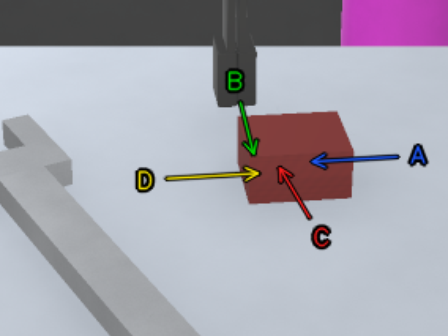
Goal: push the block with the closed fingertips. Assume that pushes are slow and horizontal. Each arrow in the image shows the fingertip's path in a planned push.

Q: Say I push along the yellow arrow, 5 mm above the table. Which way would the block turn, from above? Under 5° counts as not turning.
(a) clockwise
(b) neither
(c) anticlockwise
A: b
